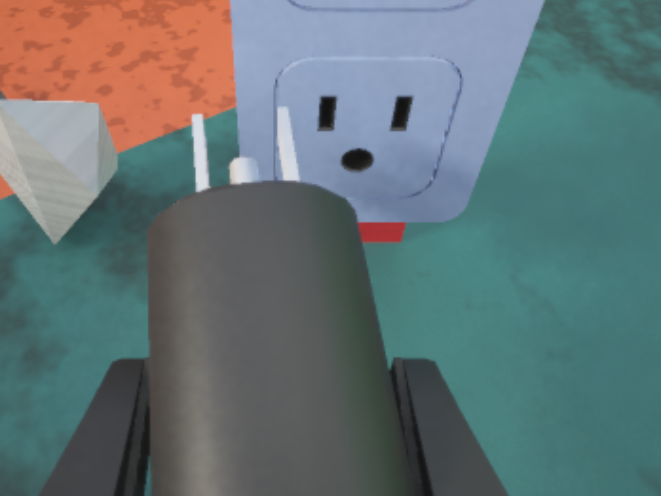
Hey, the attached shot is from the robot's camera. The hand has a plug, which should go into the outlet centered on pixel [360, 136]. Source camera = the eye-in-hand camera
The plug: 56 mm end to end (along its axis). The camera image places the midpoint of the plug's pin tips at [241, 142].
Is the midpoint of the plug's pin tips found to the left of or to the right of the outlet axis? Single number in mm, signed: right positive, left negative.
-20.1
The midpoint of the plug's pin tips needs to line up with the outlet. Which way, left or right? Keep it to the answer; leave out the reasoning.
right
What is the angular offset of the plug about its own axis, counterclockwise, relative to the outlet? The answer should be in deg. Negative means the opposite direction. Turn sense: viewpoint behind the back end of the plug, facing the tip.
0
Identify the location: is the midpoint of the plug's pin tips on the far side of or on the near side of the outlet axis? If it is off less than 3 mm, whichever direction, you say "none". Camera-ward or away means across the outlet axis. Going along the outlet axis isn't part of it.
near side
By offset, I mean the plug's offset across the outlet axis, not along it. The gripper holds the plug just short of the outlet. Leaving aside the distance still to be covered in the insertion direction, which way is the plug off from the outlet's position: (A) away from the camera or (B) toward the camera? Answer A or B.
B
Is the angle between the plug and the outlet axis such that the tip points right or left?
left
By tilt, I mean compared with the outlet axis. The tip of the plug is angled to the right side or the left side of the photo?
It is angled to the left side.
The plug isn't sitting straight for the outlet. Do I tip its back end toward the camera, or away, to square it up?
Toward
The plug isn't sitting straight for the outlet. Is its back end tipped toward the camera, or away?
Away
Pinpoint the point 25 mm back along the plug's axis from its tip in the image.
[257, 286]
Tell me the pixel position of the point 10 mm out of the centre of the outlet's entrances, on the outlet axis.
[366, 176]
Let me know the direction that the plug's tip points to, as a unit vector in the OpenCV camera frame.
[-0.12, -0.87, 0.48]
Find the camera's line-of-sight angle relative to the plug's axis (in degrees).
54
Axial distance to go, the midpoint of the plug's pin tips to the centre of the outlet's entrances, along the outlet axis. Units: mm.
8.2 mm
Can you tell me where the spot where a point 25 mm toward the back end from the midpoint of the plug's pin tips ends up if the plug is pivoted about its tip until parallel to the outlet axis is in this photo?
[235, 269]
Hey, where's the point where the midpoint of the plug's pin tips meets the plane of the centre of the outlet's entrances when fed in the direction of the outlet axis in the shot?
[243, 109]
